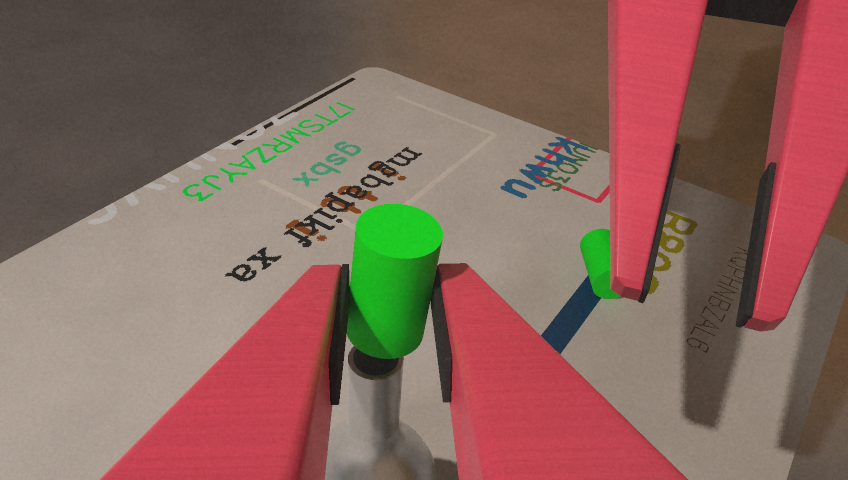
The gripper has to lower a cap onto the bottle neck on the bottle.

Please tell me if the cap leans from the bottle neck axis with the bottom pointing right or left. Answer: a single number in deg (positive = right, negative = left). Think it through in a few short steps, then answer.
Bottom at x=384, y=330
20 mm back along its center line: x=396, y=248
If it were straight, that would be at x=388, y=247
The difference has a component of 8.4 px right
At about 5.94 px/mm, that's 8.4 / 5.94 = 1.4 mm
Its top leans asin(1.4 / 20) = 4° that way, so its bottom points left
Final answer: -4

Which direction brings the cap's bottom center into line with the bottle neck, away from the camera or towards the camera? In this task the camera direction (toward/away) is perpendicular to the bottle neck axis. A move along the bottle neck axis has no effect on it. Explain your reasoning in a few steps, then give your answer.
Bottom at x=384, y=330, bottle neck at x=375, y=357
Gap along the axis ≈ 9.5 mm
Pushed straight on, it lands at x=383, y=364
Its miss has a component of 6.6 px towards the camera
Scale that way ≈ 3.9 px/mm
Offset = 6.6 / 3.9 = 1.7 mm
Final answer: Away

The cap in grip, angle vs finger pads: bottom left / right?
Left
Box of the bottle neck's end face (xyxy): [347, 337, 403, 379]
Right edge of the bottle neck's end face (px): x=403, y=358
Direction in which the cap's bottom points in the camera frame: [-0.14, 0.77, 0.62]
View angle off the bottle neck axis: 42°
